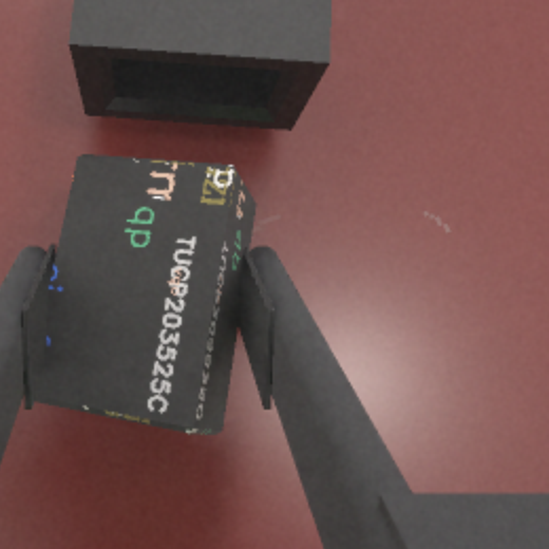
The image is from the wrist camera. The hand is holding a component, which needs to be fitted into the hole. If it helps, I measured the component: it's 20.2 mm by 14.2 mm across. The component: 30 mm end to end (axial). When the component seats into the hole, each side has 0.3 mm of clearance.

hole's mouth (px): (192, 92)
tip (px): (170, 176)
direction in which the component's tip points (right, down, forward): [0.18, -0.95, 0.26]
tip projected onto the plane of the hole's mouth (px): (176, 100)
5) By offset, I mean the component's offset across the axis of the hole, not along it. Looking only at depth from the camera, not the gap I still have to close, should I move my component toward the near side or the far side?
Toward the near side.
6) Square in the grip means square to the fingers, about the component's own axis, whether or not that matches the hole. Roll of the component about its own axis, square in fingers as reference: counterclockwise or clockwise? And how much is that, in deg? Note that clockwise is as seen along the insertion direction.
counterclockwise, 18°
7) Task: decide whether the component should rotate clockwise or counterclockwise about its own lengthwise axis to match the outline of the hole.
clockwise
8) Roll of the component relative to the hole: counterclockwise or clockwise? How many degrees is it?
counterclockwise, 18°
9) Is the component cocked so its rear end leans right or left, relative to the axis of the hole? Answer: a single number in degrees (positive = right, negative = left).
-6
